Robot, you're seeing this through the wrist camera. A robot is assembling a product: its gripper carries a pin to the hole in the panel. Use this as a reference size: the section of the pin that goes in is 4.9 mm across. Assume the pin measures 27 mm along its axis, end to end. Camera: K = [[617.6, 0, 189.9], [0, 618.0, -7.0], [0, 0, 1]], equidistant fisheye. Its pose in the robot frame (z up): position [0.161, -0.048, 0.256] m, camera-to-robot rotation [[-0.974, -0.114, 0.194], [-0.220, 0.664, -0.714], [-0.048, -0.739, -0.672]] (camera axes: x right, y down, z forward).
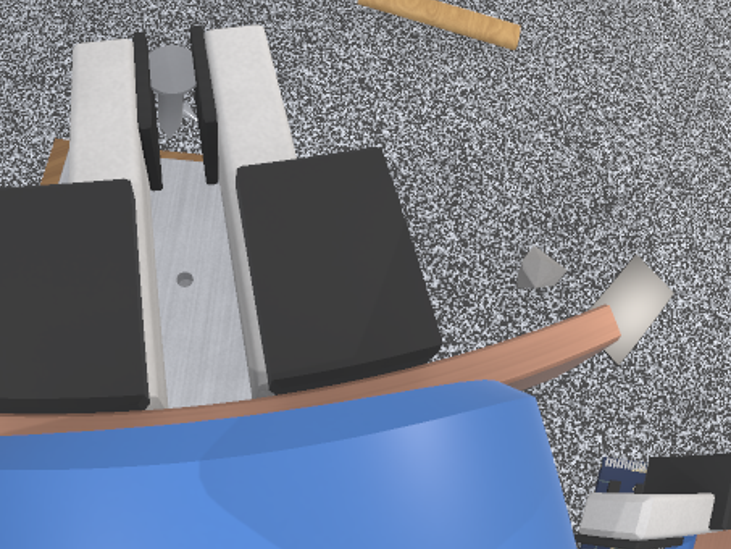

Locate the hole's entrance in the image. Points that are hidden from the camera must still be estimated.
(184, 279)

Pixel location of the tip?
(169, 137)

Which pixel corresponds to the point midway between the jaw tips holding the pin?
(171, 65)

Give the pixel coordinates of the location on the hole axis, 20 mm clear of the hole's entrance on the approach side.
(181, 254)

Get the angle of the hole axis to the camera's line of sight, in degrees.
21

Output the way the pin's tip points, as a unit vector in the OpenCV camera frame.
[-0.04, 0.66, 0.75]

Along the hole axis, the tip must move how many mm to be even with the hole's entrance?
74.1 mm

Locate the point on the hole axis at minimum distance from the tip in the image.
(165, 154)

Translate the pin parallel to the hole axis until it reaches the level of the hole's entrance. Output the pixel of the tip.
(187, 267)

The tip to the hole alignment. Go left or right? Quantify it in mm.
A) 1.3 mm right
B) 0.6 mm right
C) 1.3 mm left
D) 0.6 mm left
C

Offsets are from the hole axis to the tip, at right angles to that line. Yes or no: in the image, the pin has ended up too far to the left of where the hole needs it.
No

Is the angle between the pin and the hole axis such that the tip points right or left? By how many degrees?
4° left

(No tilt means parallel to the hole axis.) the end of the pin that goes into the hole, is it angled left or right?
left

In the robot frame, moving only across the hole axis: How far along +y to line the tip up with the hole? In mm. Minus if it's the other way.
4.4

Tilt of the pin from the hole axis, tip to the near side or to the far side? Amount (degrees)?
7° to the far side

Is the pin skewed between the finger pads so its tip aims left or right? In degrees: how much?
5° left

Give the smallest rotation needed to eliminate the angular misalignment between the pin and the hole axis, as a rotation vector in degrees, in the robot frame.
[5, 7, 0]

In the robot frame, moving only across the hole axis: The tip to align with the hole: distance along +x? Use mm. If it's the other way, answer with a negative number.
-0.2

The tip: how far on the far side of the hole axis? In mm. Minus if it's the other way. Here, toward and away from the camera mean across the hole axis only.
4.2

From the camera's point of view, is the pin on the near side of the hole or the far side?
The far side.

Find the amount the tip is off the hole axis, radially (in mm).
4.4
